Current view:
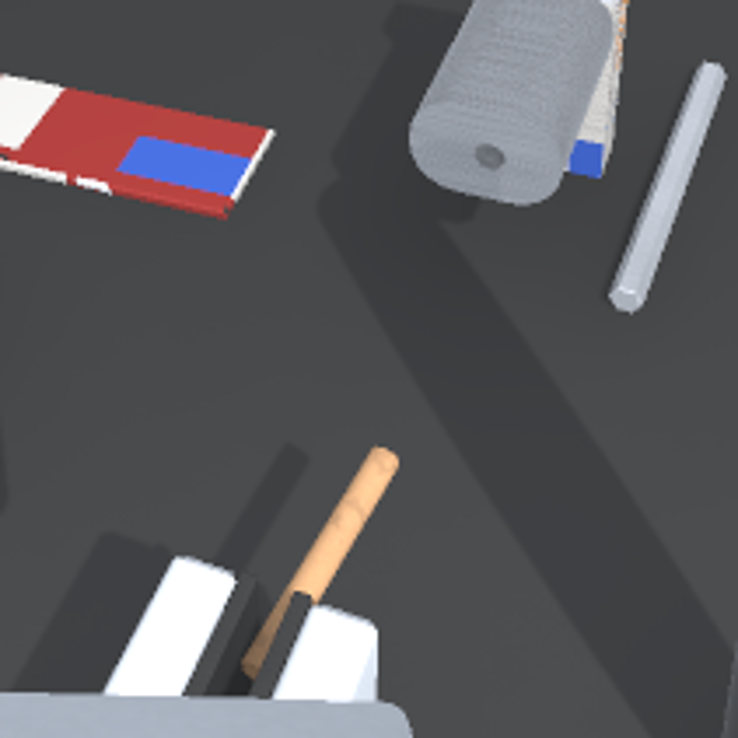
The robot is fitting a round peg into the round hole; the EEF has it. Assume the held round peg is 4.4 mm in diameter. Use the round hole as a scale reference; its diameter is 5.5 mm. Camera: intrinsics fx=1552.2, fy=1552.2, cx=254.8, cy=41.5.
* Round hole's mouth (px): (489, 157)
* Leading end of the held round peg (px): (385, 457)
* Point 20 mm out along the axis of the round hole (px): (455, 232)
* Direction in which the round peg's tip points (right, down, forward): [0.51, -0.60, 0.61]
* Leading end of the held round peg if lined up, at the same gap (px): (356, 453)
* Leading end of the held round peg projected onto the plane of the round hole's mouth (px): (513, 158)
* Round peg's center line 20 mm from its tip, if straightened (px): (336, 572)
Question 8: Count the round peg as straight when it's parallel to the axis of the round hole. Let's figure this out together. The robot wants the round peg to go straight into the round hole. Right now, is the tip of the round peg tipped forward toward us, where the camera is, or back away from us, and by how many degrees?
Forward toward us, 8 degrees.
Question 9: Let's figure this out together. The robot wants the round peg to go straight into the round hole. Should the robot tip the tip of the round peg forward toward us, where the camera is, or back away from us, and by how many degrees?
Back away from us, 8 degrees.
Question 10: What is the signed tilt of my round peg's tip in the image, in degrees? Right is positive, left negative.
7°
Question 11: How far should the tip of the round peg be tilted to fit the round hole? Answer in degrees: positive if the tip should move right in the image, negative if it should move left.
-7°
